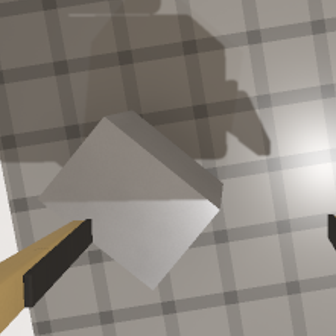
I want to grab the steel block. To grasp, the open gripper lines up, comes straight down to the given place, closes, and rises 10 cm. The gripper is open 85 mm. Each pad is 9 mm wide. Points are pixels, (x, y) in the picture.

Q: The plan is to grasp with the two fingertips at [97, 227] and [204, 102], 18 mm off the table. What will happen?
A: It's held firmly, and lifts cleanly.
